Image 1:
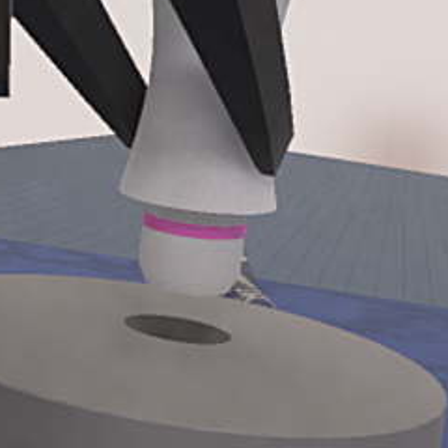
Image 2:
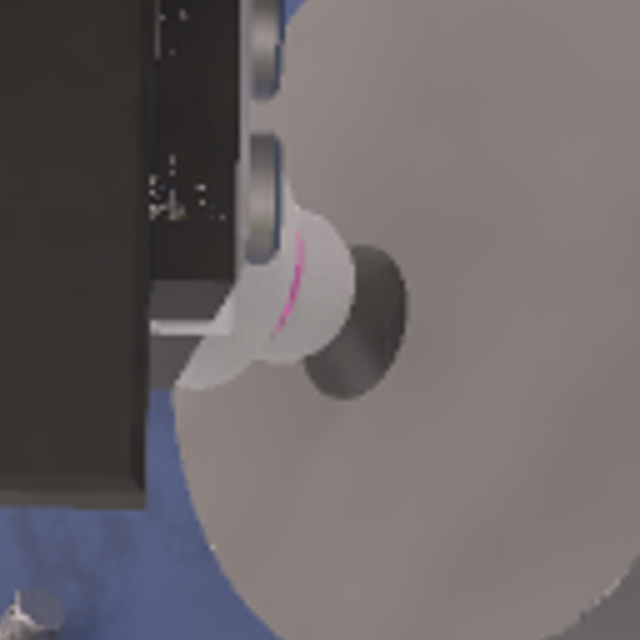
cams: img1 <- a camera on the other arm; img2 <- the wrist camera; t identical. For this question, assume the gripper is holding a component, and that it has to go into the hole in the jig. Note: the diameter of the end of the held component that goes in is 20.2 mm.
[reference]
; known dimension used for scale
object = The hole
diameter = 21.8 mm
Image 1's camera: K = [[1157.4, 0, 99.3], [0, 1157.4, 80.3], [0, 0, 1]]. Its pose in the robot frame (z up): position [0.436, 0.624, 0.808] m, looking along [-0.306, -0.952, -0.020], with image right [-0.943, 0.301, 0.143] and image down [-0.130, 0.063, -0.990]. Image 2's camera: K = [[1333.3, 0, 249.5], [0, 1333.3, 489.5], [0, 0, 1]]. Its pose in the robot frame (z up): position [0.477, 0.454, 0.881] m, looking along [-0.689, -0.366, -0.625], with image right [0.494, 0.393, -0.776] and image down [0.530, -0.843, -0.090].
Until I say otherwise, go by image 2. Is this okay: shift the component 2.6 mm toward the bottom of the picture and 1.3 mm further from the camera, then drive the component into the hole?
Not yet. Swing the component's back end 3° further from the camera, pivoting on its leading end. Then make that move, and push it straight in.
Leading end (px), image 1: (187, 284)
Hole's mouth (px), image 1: (177, 328)
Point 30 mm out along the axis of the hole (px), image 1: (198, 181)
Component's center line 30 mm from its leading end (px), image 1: (204, 134)
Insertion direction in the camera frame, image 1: [-0.14, 0.99, 0.02]
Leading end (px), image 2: (309, 292)
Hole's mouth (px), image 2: (351, 322)
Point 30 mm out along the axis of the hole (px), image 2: (176, 281)
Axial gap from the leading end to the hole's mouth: 9.6 mm
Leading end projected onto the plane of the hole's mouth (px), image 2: (361, 305)
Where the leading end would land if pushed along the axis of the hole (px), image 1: (180, 332)
